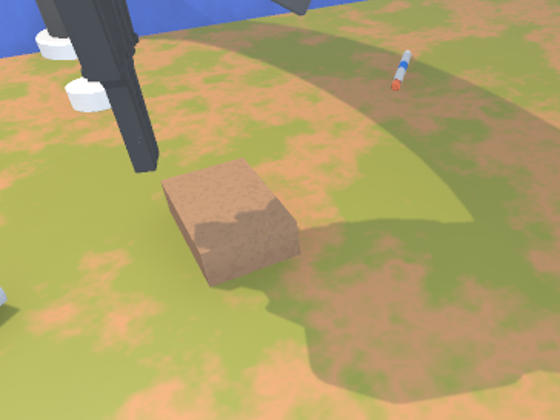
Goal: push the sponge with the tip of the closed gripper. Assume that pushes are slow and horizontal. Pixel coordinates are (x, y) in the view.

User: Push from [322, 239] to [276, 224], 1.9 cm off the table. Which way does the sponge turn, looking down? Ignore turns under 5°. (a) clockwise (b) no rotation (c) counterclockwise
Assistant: b
